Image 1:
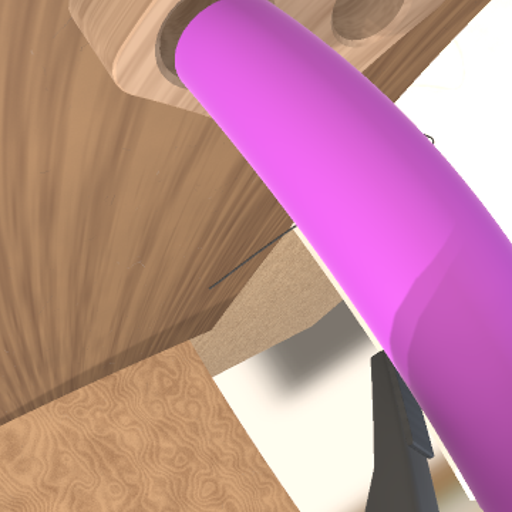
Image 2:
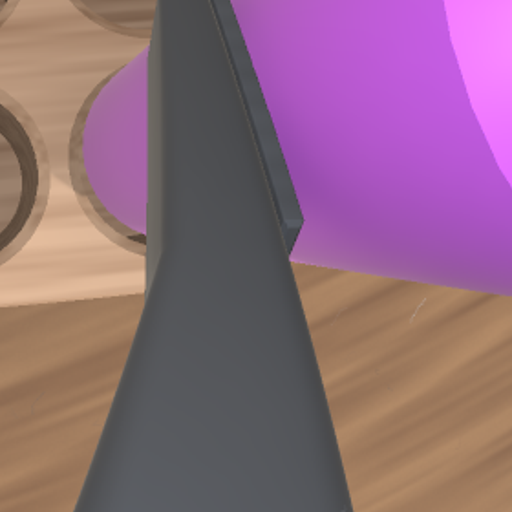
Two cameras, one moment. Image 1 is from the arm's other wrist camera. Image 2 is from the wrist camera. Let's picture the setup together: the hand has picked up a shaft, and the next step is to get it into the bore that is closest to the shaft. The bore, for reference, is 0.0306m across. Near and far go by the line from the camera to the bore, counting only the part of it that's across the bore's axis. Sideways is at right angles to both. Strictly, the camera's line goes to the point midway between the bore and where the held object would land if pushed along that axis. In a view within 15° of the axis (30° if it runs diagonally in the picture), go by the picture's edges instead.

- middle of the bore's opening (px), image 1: [219, 37]
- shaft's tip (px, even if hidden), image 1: [227, 43]
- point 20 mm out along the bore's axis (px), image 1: [260, 75]
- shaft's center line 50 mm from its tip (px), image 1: [352, 171]
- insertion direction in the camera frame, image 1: [-0.54, -0.83, 0.12]
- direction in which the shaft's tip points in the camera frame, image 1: [-0.54, -0.83, 0.12]
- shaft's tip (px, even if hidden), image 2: [171, 147]
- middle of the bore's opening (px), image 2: [169, 156]
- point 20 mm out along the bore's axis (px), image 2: [198, 149]
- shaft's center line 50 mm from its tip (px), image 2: [266, 119]
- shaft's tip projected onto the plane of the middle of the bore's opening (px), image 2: [168, 148]
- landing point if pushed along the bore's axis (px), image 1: [223, 39]
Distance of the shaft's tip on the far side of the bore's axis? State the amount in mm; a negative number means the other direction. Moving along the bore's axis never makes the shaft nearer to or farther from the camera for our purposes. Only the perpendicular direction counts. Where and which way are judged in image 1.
1.5
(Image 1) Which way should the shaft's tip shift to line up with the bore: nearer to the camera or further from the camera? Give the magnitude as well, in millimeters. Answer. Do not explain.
nearer, 1.5 mm
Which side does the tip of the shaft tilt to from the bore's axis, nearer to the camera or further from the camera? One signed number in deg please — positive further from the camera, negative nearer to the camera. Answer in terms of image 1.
0
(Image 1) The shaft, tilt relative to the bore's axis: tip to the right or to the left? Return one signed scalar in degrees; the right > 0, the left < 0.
0
